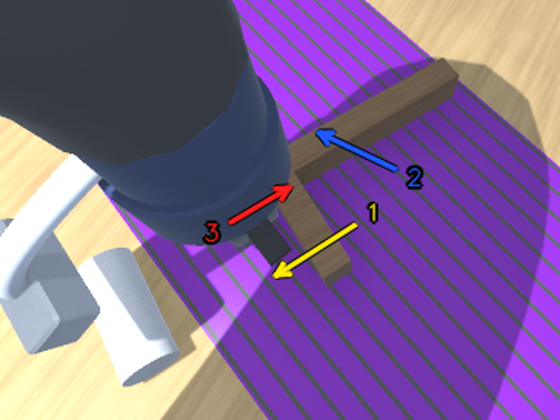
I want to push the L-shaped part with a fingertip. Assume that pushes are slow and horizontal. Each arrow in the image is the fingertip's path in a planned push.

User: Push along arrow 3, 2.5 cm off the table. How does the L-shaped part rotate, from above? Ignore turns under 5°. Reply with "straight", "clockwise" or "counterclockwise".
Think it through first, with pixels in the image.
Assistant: The push goes from (230, 222) to (289, 187).
In the image, it goes mostly right.
The center of mass is at (346, 156). Projected to the push's height, it's at (346, 151).
The push's line passes through the center of mass.
Pushing right, through the center of mass, slides it with almost no turn.
Answer: straight
